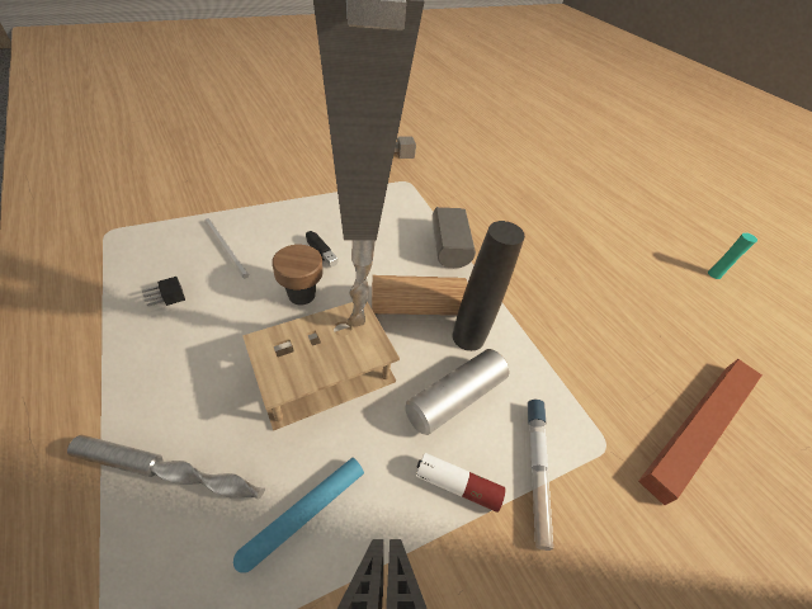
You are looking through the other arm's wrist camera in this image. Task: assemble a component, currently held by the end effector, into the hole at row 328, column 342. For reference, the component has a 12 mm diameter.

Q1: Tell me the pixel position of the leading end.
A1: (356, 322)

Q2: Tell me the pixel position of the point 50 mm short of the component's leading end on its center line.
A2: (360, 272)

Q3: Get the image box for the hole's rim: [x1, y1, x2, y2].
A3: [333, 321, 351, 336]

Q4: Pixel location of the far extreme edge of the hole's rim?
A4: (342, 321)

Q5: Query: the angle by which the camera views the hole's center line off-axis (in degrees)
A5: 37.3°

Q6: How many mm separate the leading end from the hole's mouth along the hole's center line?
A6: 3 mm

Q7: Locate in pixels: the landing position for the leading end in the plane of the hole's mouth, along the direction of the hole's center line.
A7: (356, 324)

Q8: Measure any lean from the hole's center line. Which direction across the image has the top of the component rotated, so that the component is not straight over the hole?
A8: Right

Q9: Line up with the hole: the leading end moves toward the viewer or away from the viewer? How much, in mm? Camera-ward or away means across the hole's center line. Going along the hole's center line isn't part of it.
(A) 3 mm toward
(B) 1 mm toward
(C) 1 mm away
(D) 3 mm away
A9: A

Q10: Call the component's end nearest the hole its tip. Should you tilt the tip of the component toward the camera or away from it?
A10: toward

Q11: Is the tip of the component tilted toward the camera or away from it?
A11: away

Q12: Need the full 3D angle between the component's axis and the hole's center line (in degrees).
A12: 4.3°
